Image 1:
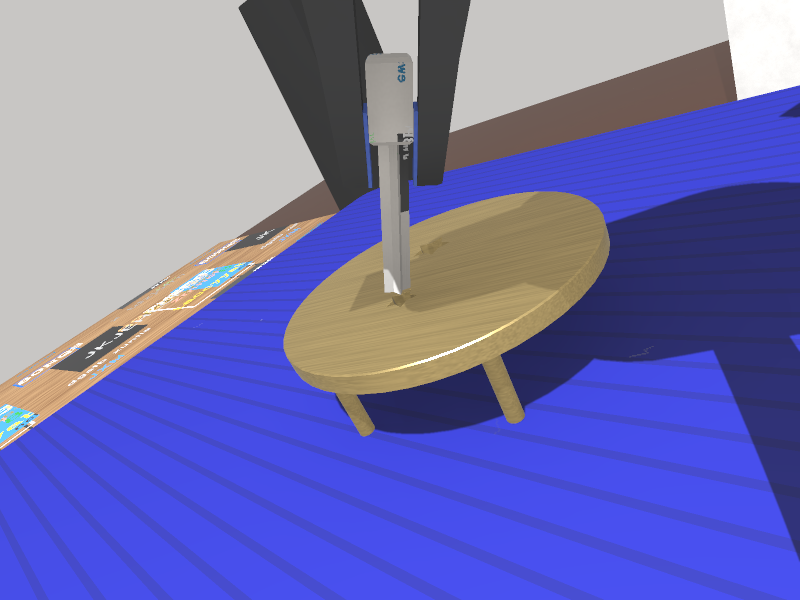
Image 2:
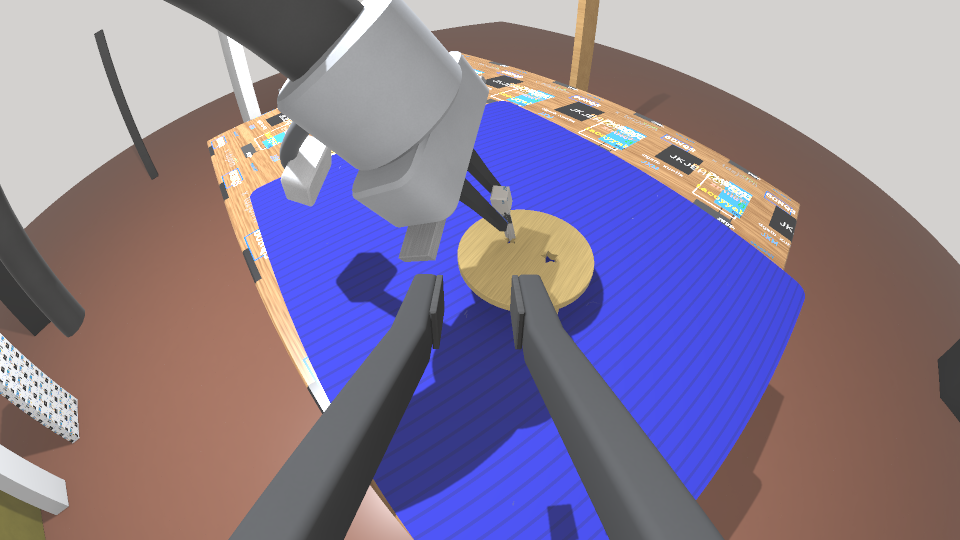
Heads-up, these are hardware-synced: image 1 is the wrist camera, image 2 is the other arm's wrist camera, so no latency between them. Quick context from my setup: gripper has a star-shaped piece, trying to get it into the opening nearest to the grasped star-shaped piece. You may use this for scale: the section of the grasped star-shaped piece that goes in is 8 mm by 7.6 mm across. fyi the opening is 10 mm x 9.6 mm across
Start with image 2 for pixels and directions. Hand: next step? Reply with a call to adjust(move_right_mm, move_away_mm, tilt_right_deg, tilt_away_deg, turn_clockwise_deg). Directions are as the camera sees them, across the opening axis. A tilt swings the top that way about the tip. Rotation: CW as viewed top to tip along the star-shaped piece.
adjust(-0.1, 0.1, 9, 22, 20)

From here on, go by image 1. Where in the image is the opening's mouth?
[401, 298]

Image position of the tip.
[396, 288]

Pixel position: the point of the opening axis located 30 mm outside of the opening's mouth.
[357, 208]

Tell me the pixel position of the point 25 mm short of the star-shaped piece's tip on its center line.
[393, 208]

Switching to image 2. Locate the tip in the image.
[510, 236]

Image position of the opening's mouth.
[510, 239]

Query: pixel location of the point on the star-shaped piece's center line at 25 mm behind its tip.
[507, 220]

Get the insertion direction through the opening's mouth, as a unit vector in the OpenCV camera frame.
[0.00, 0.68, 0.74]

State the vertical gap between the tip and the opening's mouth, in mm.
4

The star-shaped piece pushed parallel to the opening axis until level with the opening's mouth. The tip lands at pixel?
[510, 239]

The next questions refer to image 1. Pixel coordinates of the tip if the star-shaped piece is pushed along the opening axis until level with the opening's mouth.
[401, 298]

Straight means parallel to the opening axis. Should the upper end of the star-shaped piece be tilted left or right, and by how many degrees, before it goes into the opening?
Left, 21 degrees

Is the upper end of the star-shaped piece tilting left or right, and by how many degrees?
Right, 21 degrees

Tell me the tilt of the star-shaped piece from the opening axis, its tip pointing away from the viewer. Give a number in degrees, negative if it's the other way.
11

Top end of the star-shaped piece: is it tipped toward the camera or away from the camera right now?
toward
